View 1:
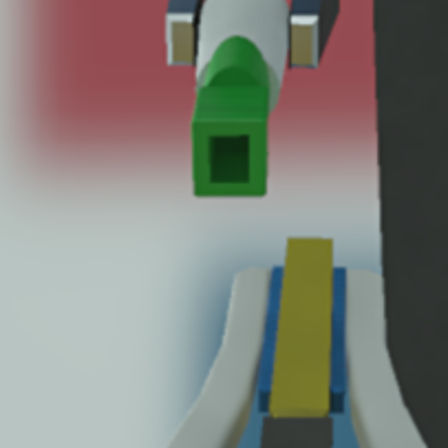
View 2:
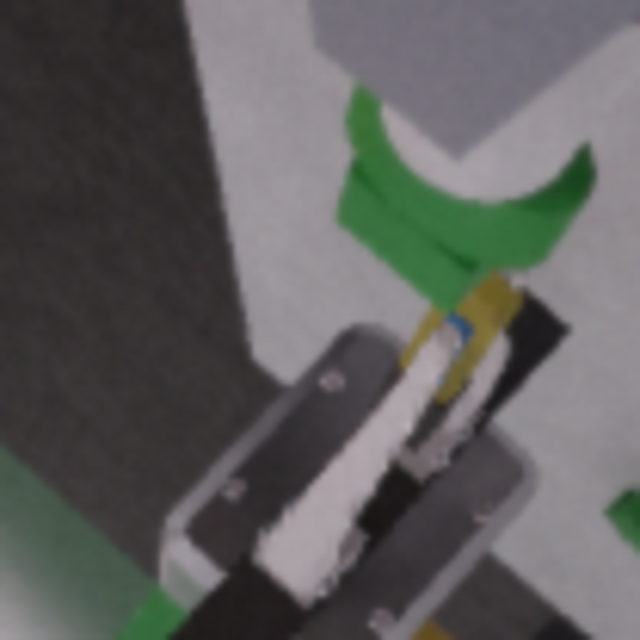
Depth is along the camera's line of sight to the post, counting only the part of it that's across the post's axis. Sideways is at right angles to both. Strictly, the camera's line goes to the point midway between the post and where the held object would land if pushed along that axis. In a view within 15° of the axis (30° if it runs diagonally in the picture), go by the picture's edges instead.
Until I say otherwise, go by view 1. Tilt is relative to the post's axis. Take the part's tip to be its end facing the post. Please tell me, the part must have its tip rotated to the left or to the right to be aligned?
To the left.
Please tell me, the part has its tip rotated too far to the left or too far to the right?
Too far to the right.
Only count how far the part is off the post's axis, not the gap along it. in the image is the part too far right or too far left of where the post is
too far left
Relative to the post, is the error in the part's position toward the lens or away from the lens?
Away from the lens
